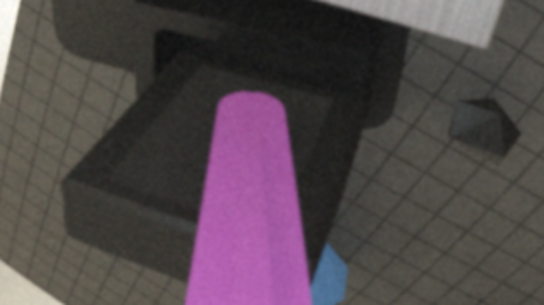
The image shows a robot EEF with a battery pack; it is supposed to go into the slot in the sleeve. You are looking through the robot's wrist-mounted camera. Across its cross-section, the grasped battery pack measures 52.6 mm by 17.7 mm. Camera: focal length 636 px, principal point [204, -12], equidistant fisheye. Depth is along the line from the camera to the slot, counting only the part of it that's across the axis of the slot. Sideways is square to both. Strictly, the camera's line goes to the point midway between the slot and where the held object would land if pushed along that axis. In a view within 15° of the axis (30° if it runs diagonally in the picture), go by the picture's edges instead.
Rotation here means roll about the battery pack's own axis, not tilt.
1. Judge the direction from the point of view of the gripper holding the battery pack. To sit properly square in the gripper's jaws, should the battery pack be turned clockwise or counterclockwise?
Counterclockwise
